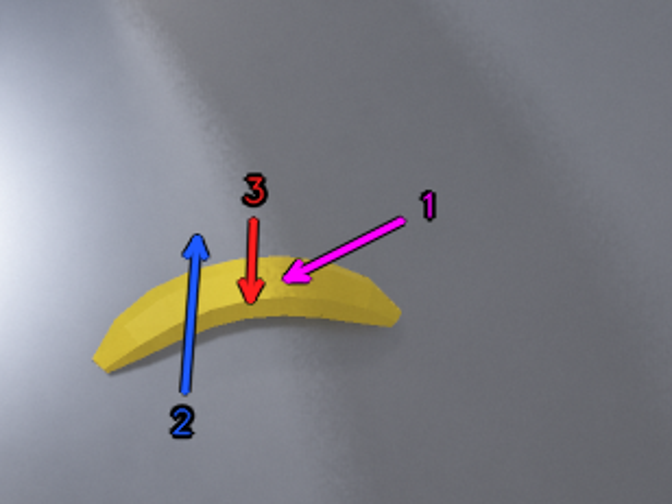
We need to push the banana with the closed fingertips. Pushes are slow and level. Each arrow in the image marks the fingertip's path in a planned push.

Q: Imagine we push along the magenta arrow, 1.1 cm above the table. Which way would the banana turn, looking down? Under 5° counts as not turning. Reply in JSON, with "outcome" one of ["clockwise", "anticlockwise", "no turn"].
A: {"outcome": "clockwise"}
